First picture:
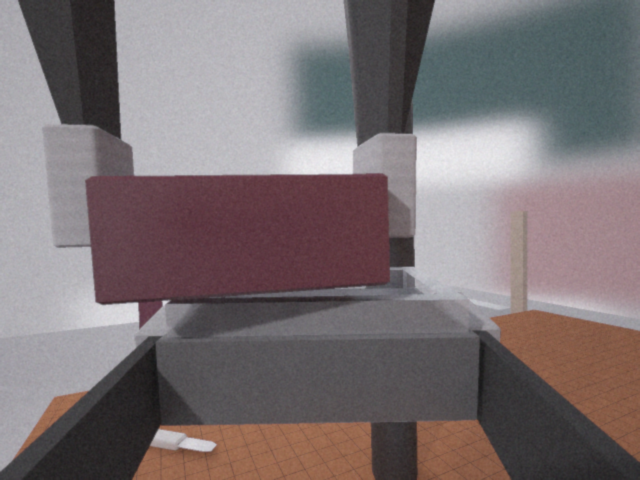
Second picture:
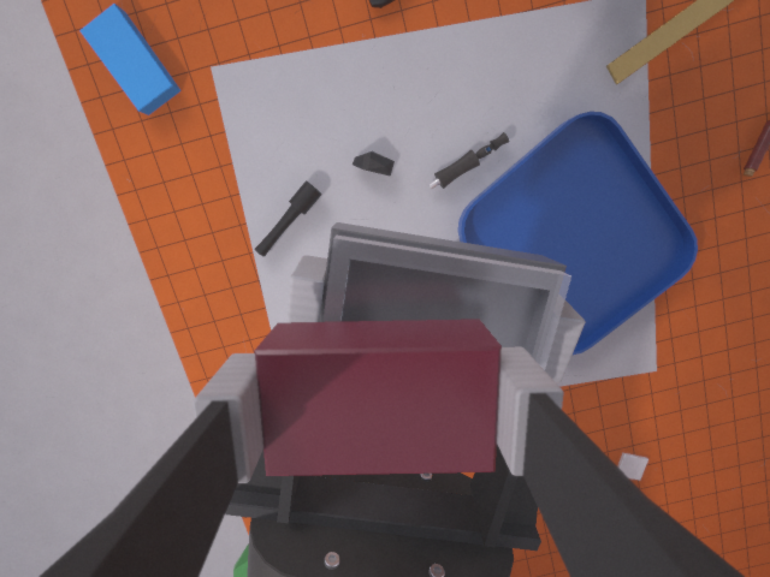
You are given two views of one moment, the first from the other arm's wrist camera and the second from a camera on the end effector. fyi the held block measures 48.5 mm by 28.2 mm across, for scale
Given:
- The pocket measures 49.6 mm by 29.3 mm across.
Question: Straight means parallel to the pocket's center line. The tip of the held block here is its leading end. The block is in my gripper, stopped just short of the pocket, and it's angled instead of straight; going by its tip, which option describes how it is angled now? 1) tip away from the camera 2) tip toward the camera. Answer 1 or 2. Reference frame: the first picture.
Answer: 2

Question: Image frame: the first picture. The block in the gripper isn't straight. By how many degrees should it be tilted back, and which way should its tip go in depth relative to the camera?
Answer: 2°, tip away from the camera

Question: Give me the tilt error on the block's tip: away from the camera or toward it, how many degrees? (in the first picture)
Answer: Toward the camera, 2°

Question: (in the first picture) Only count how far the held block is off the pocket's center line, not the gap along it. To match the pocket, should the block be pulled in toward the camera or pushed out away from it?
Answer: Pushed out

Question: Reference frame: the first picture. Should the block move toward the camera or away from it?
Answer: away

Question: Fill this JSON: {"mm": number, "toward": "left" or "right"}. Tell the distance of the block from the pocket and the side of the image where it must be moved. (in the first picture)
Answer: {"mm": 14.2, "toward": "right"}
